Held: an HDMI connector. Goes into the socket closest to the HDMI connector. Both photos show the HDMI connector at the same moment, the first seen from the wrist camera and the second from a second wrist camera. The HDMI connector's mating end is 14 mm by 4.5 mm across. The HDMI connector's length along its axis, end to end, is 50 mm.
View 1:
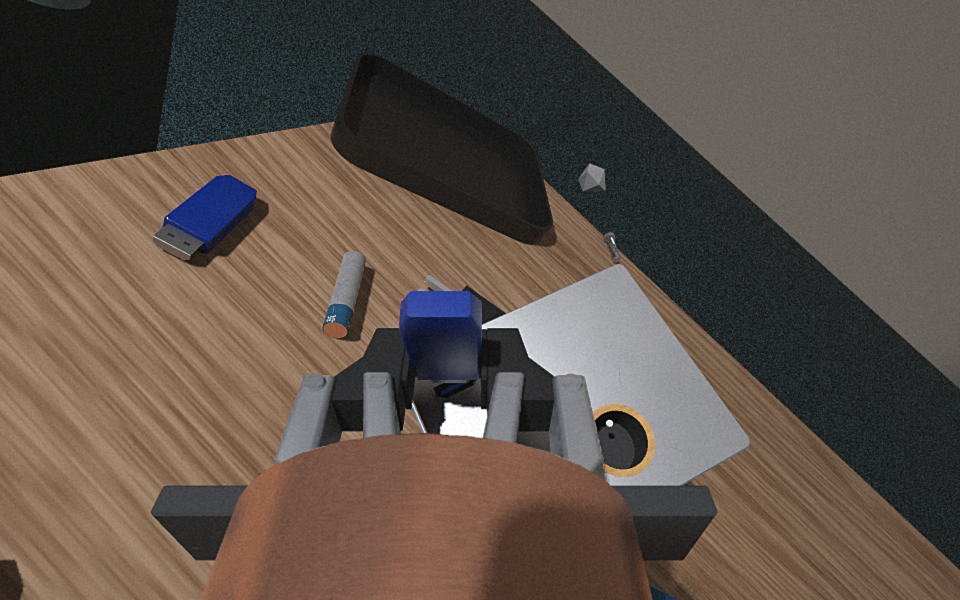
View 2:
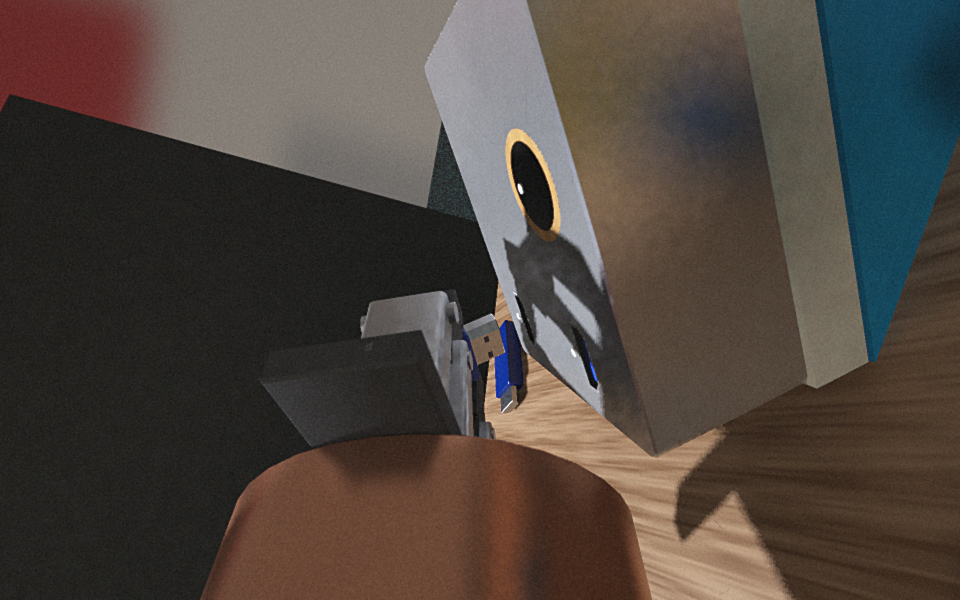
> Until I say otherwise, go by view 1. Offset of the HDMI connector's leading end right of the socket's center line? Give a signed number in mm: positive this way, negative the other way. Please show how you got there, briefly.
Tip at (450, 376), socket at (456, 384)
Gap along the axis ≈ 8.4 mm
Pushed straight in, it lands at (451, 384)
Its miss has a component of 5.5 px left
Scale that way ≈ 3.14 px/mm
Offset = 5.5 / 3.14 = 1.8 mm
Answer: -1.8
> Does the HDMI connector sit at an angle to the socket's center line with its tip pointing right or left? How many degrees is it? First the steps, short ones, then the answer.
Tip at (450, 376)
30 mm back along its center line: (444, 339)
If it were straight, that would be at (444, 339)
The difference has a component of 0.0 px left
At about 4.03 px/mm, that's 0.0 / 4.03 = 0.0 mm
Its tail end leans asin(0.0 / 30) = 0° that way
Answer: 0 deg
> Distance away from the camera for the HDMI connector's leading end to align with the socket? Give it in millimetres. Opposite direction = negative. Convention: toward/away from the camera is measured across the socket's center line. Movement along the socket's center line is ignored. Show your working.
View 1: tip at (450, 376), socket at (456, 384)
View 2: tip at (499, 335), socket at (525, 320)
Let g be the gap along the axis, d the offset away from view 1's camera, and s the offset to the right in view 1
s ≈ -1.7 mm
In view 1 it looks 2.8 mm out along the axis: 0.29 g + 0.96 d + 0.02 s = 2.8
In view 2 it looks 8.5 mm out along the axis: 0.97 g + 0.19 d - 0.14 s = 8.5
Solving: g = 8.4 mm, d = 0.4 mm
Answer: -0.4
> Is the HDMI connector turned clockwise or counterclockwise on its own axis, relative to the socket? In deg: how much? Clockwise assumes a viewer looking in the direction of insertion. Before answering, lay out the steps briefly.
Across its tip, its midline runs from (427, 376) to (473, 376)
Matched to the socket, that would run from (429, 386) to (470, 366)
So it's rolled about 26° clockwise
Answer: 26 deg clockwise
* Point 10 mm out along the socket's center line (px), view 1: (455, 375)
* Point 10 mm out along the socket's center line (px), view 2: (493, 334)
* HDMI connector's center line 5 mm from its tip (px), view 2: (483, 342)
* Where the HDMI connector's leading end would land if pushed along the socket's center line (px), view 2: (526, 324)
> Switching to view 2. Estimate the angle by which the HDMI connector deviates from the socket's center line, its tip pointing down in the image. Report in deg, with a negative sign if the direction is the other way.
0
